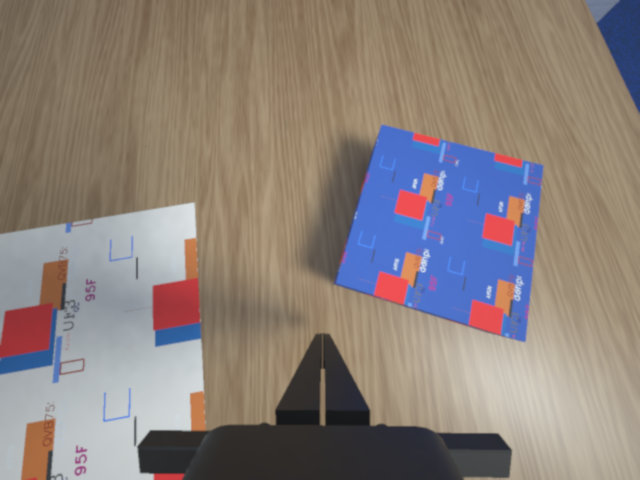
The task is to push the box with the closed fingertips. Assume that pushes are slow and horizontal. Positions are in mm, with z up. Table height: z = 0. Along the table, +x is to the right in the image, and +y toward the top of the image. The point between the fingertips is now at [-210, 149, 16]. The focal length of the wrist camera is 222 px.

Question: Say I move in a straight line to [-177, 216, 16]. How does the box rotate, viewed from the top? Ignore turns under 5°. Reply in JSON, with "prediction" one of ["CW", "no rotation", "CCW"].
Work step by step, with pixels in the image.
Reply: The push goes from [322, 336] to [371, 229].
In the image, it goes mostly up.
The center of mass is at [433, 227].
The push's line passes left of the center of mass.
Pushing up, left of the center of mass, turns it clockwise.
Answer: {"prediction": "CW"}

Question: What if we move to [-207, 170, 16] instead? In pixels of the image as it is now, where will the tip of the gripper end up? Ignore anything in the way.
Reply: [327, 300]
